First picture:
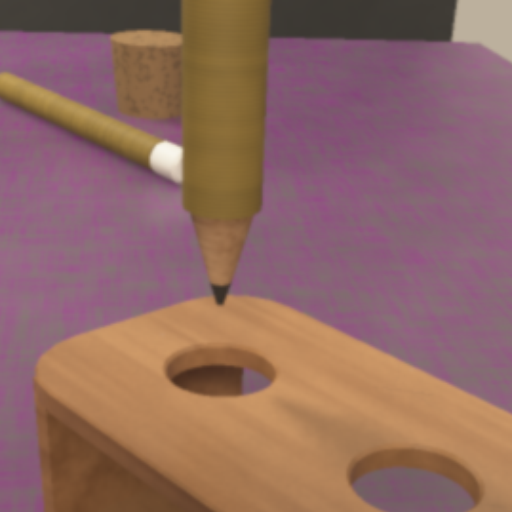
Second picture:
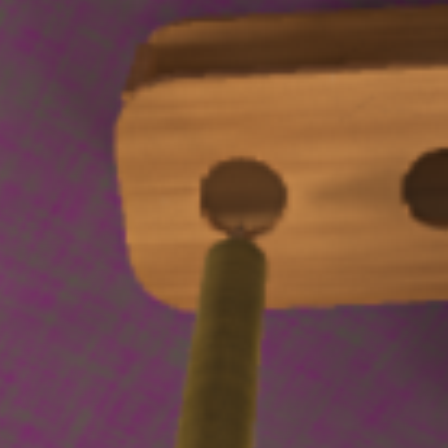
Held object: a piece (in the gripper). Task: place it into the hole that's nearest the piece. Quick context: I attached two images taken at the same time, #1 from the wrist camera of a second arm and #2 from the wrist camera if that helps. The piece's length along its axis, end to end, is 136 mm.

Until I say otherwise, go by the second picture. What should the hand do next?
It's lined up and straight, so push it straight in.
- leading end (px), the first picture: (220, 304)
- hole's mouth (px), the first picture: (221, 368)
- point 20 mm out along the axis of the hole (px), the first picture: (225, 231)
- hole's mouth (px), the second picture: (243, 199)
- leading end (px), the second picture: (240, 227)
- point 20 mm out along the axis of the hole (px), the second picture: (237, 252)
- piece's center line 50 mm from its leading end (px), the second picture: (221, 388)
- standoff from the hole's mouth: 9.9 mm
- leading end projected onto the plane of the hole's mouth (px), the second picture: (243, 201)
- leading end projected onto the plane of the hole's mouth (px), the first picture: (218, 369)
